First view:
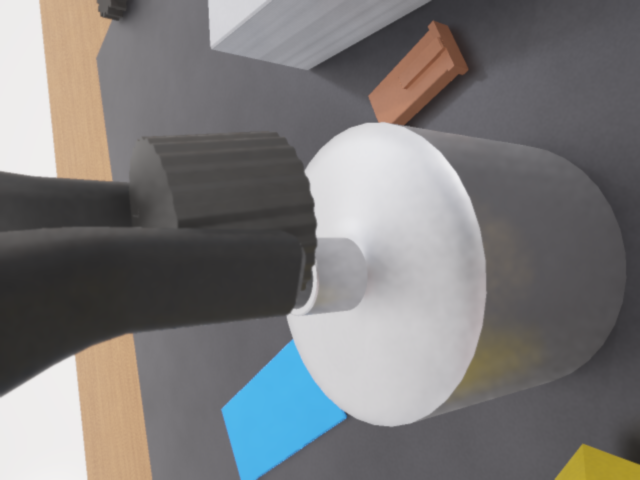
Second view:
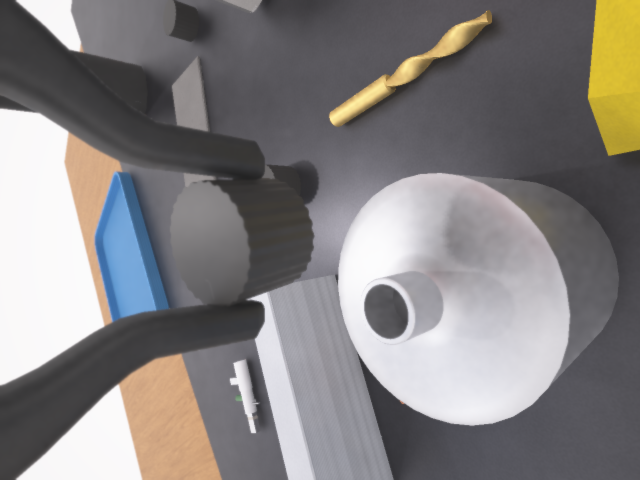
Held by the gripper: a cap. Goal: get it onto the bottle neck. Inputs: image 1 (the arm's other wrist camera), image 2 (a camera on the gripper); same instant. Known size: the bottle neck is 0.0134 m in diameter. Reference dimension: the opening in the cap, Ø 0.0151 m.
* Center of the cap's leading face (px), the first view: (274, 216)
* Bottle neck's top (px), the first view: (294, 276)
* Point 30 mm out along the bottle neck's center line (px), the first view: (113, 287)
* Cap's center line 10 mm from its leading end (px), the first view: (196, 226)
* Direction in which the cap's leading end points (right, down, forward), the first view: [0.86, -0.14, 0.50]
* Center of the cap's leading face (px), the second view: (271, 232)
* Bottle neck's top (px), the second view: (385, 311)
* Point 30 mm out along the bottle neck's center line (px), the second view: (257, 353)
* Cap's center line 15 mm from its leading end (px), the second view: (206, 245)
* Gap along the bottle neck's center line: 16.3 mm
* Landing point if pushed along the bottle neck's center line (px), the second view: (331, 228)
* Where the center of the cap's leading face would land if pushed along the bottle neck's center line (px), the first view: (371, 218)

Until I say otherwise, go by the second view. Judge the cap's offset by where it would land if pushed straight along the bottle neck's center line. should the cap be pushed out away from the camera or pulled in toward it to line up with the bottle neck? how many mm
pulled in toward the camera, 10.3 mm

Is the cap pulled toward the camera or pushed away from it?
pushed

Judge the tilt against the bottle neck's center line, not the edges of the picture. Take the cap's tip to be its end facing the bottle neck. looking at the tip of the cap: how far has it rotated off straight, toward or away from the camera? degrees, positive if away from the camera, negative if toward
+8°

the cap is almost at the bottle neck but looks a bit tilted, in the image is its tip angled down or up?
its tip is angled up.

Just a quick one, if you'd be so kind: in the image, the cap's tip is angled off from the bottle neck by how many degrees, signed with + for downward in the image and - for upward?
-6°

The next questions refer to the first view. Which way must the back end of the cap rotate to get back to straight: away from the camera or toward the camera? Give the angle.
Toward the camera, 7°

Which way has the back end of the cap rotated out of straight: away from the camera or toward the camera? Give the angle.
Away from the camera, 7°
